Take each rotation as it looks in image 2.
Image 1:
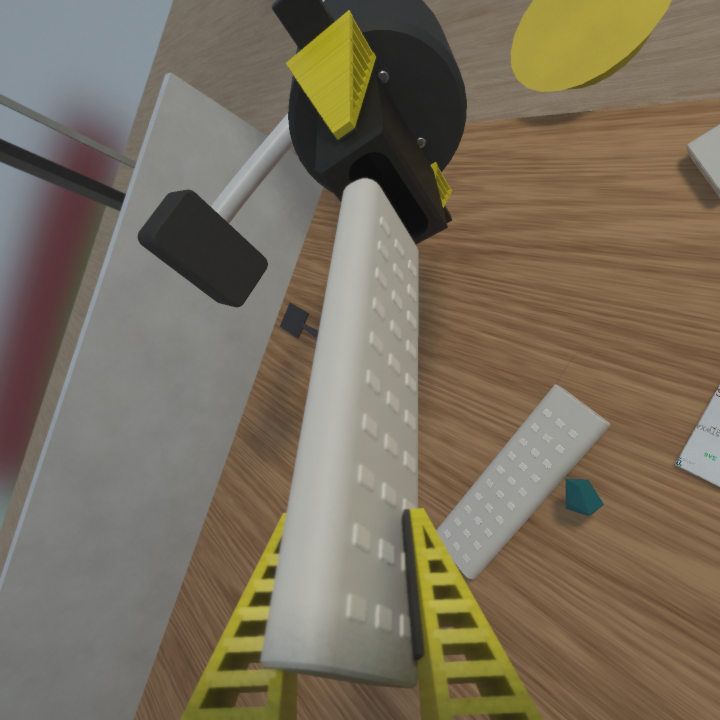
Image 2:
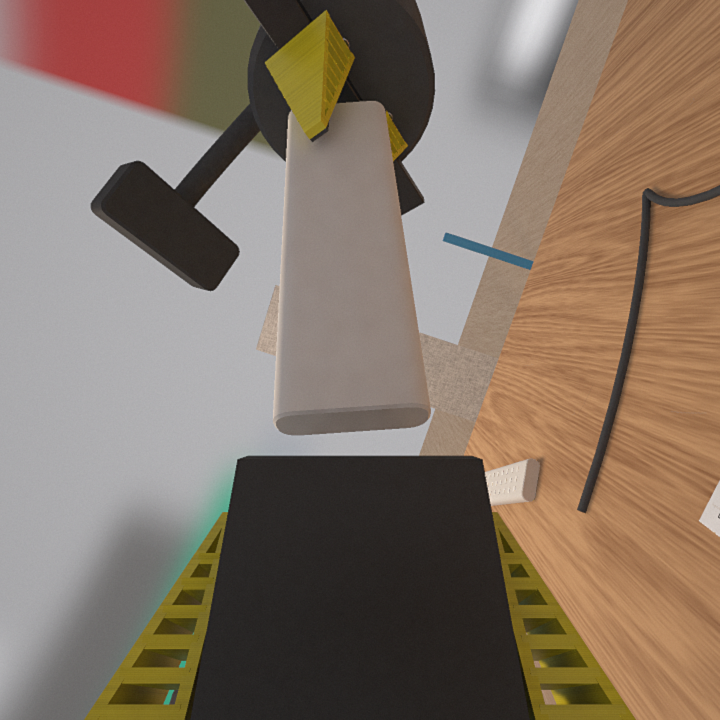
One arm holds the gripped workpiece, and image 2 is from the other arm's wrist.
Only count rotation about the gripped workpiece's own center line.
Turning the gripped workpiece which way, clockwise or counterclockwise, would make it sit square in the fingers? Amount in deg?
Counterclockwise, 31°
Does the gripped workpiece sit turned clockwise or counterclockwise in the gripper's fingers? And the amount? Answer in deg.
Clockwise, 31°
